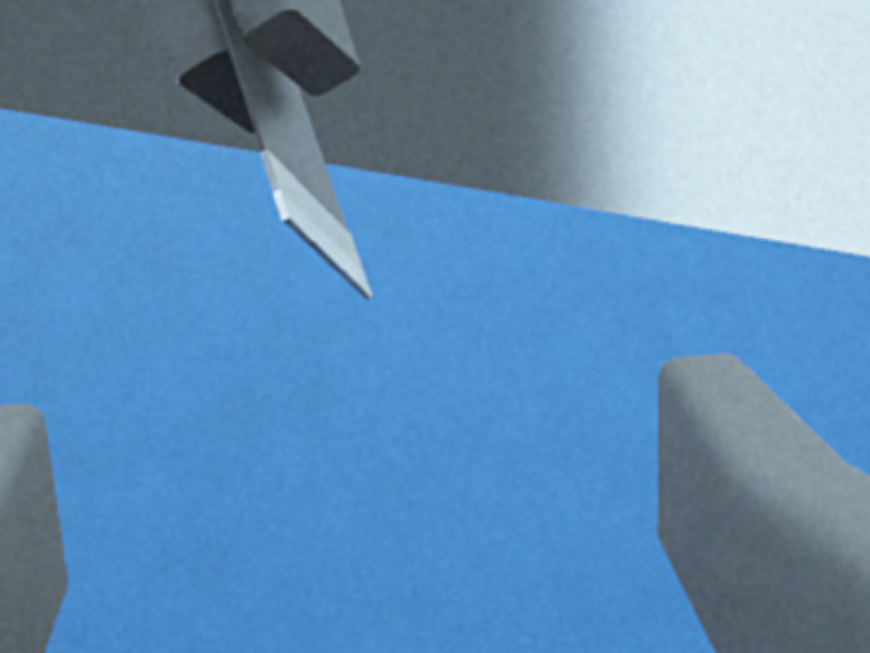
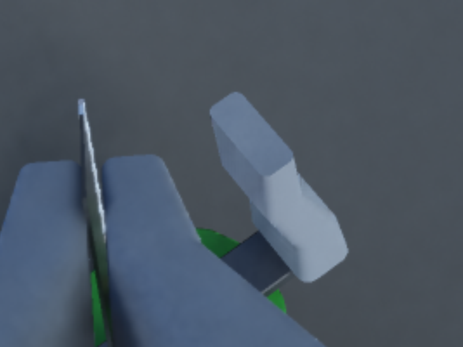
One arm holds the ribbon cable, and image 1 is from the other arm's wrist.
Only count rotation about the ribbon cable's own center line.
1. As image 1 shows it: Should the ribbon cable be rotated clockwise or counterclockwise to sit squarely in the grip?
Counterclockwise

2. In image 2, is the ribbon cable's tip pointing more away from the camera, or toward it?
Away

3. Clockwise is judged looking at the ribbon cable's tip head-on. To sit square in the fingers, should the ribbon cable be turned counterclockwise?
Yes
